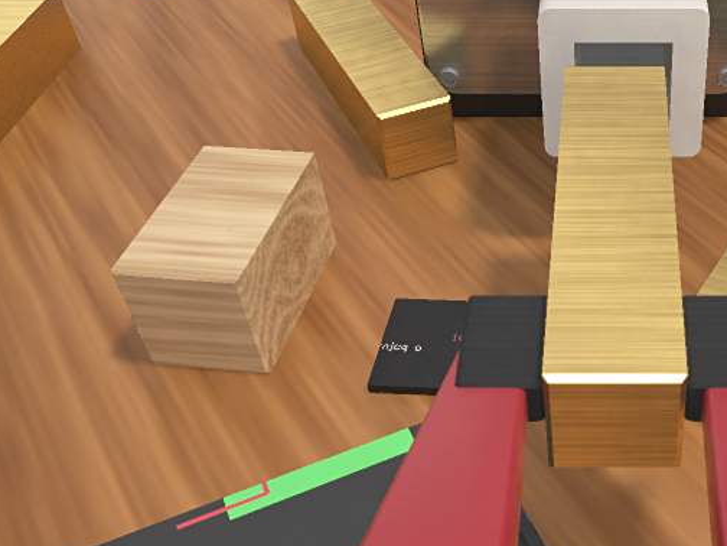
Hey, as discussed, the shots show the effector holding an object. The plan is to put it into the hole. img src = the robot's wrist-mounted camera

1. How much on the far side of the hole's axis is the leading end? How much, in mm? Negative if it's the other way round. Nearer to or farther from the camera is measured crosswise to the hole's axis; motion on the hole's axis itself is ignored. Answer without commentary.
-0.5

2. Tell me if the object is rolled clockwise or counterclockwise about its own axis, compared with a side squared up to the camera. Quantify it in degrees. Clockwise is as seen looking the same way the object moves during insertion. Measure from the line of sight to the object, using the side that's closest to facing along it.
0 degrees

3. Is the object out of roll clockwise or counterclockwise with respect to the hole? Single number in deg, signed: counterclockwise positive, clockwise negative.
0

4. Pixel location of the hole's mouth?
(623, 87)

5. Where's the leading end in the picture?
(614, 108)

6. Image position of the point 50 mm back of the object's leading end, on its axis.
(614, 286)

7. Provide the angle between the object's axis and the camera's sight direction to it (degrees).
30 degrees

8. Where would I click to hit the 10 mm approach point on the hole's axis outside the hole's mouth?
(623, 114)

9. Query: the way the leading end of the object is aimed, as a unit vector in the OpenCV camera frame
[0.00, -0.69, 0.73]

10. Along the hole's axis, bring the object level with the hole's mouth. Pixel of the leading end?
(614, 84)

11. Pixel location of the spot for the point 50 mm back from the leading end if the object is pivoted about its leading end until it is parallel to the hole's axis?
(614, 286)
